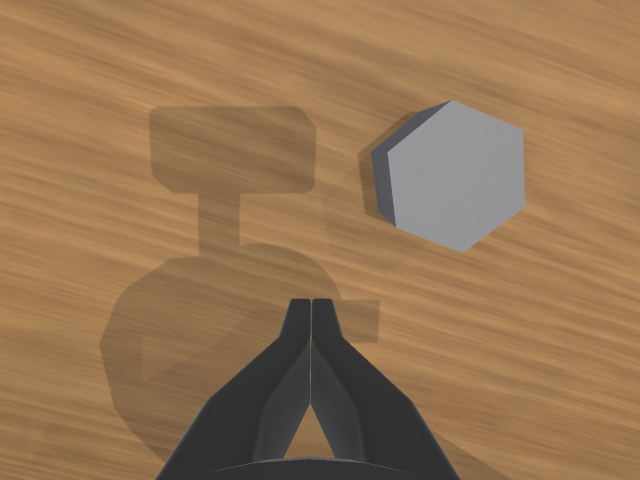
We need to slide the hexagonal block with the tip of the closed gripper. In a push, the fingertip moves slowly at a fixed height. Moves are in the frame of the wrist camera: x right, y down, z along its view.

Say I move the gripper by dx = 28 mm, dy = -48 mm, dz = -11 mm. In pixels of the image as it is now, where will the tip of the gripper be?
(401, 183)

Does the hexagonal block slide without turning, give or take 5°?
No.

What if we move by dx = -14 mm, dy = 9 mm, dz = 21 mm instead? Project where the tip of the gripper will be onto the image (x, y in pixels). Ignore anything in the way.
(275, 339)
